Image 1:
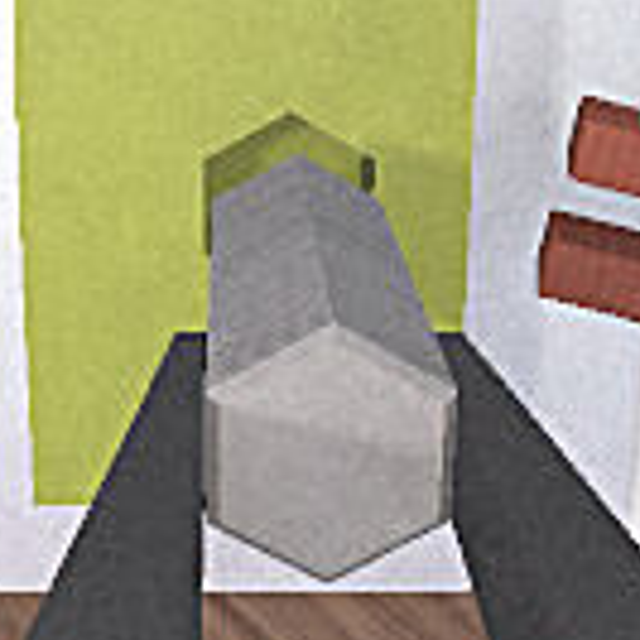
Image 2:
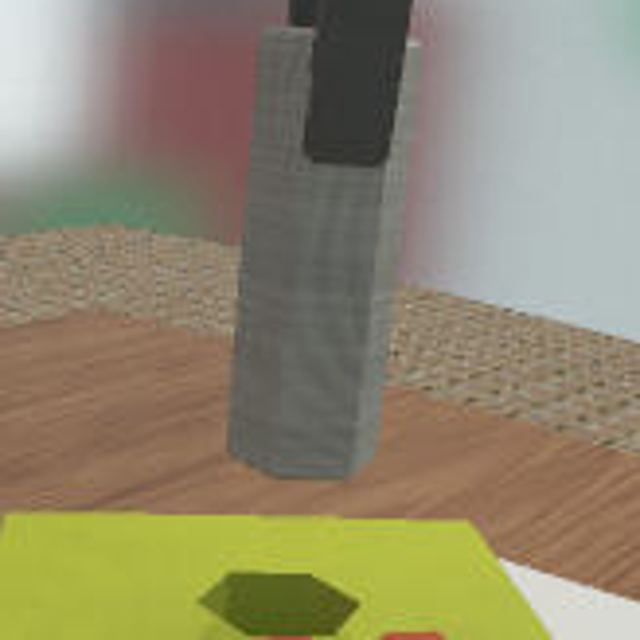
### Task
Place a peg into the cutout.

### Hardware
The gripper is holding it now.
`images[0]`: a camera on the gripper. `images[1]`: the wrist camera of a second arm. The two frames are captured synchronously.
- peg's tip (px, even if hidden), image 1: (295, 244)
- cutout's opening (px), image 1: (289, 207)
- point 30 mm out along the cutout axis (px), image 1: (298, 267)
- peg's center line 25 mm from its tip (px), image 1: (305, 306)
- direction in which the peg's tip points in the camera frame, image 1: [0.00, -0.34, 0.94]
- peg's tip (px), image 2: (301, 460)
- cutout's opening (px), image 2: (279, 602)
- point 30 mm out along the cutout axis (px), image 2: (295, 428)
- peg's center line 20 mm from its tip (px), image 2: (312, 337)
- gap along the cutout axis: 0.0247 m
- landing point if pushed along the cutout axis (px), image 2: (287, 602)
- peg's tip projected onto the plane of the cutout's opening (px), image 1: (288, 197)

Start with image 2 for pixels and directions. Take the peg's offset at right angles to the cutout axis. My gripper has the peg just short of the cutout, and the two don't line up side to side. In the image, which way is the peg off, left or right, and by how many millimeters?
Right, 1.4 mm

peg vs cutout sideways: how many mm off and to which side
1.4 mm, right

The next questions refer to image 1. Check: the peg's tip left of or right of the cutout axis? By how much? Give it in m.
0.0002 m left
